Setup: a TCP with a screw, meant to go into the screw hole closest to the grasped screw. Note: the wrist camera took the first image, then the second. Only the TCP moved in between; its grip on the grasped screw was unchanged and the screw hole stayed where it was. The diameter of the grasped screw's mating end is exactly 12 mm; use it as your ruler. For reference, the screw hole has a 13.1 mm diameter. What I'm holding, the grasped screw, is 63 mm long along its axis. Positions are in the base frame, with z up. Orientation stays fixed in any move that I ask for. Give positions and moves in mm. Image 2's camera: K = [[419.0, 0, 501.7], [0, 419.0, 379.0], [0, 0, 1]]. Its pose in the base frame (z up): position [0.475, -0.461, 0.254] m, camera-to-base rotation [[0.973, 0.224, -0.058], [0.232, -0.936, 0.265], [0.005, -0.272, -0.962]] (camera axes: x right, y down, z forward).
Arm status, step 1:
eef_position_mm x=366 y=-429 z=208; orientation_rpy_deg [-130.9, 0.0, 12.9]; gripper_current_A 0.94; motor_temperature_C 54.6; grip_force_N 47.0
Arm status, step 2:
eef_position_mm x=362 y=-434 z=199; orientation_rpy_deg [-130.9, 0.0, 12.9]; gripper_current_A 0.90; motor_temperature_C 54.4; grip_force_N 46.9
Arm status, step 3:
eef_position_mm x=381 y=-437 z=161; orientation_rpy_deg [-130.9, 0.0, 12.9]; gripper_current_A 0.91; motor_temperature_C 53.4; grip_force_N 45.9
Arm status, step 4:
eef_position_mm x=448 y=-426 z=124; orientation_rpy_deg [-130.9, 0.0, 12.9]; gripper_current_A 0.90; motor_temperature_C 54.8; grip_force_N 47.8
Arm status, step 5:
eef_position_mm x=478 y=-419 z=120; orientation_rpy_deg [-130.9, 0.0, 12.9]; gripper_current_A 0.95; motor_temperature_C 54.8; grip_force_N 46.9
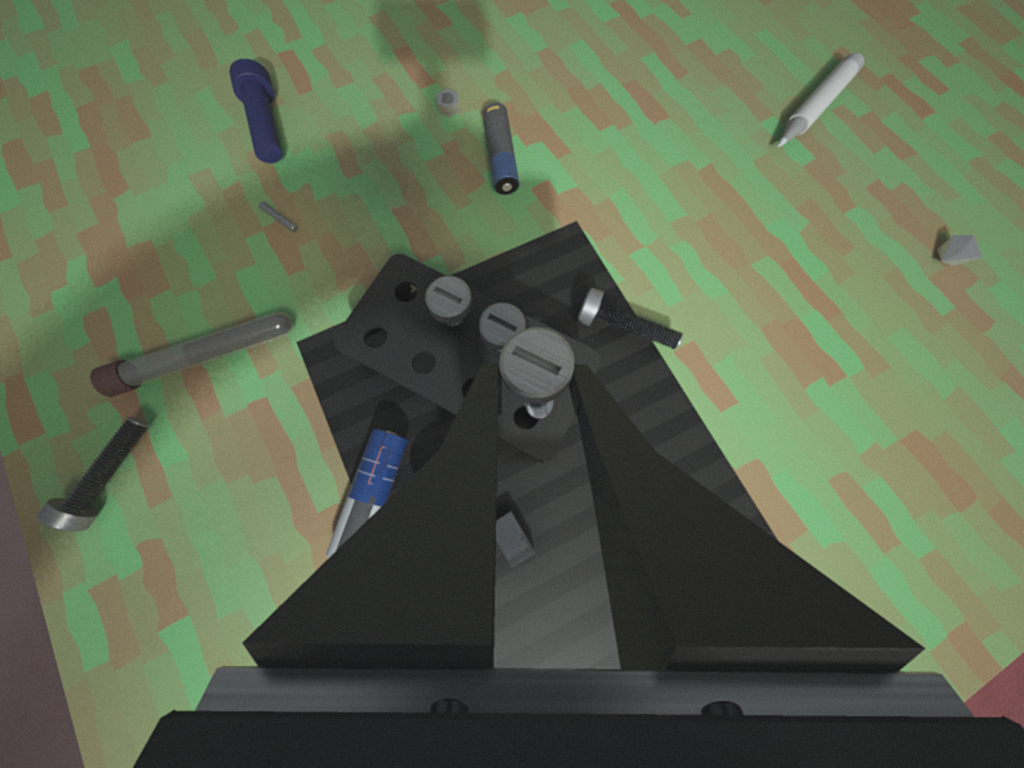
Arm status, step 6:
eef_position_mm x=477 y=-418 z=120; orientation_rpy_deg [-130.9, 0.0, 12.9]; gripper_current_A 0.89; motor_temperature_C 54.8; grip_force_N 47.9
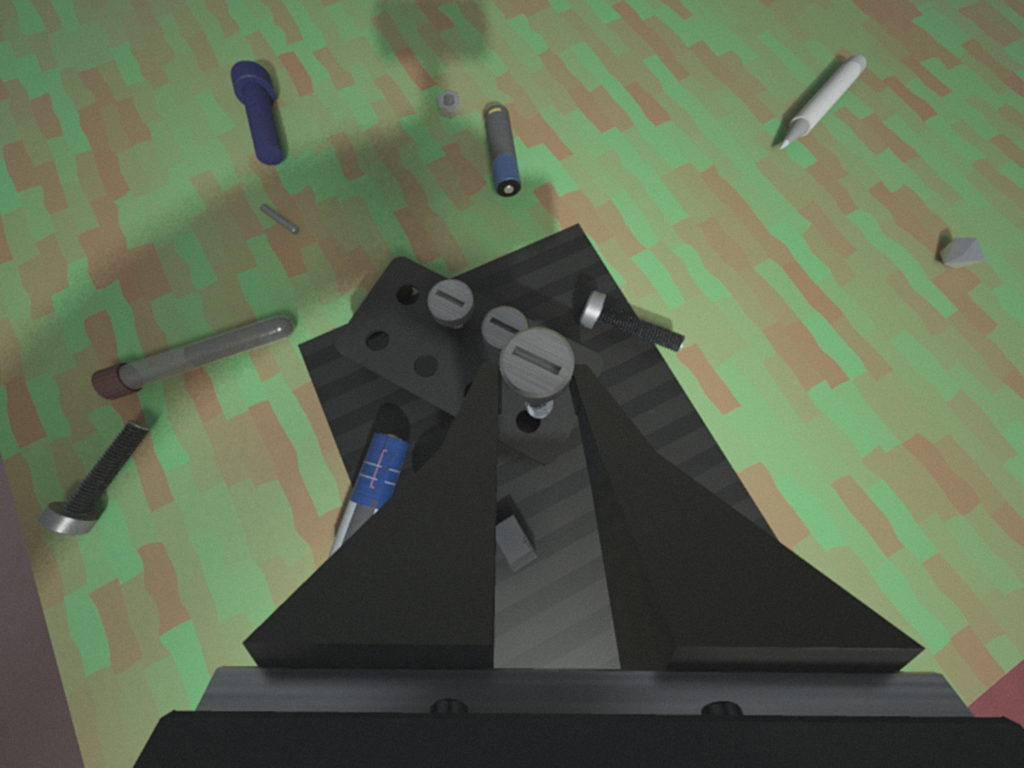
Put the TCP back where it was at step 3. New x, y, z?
x=381 y=-437 z=161
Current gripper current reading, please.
0.89 A
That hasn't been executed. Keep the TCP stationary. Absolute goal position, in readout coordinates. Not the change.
x=477 y=-418 z=120
